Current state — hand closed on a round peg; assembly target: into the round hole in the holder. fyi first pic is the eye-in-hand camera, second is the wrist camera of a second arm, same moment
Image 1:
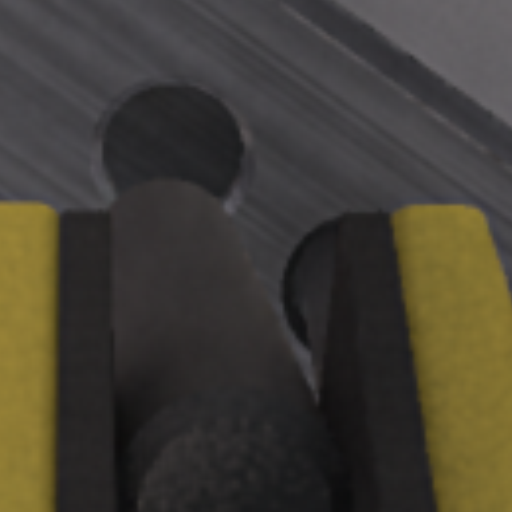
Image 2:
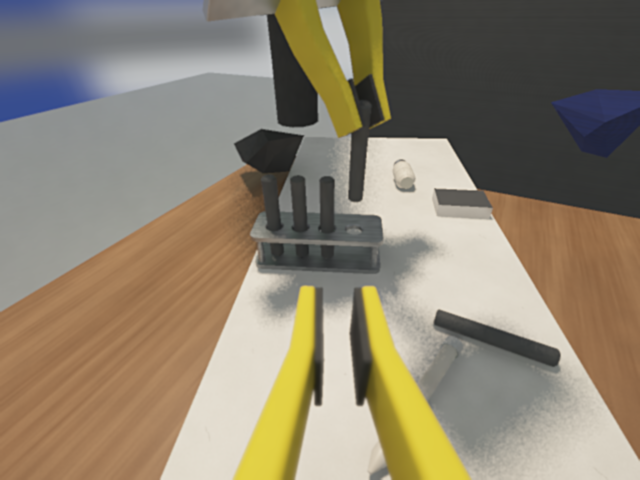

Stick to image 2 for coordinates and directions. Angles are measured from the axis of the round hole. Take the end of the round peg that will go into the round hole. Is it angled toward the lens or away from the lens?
Away from the lens
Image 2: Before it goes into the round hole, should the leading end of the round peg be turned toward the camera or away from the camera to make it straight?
toward
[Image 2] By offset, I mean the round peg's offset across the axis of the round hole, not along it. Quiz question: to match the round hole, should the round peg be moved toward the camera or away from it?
Toward it
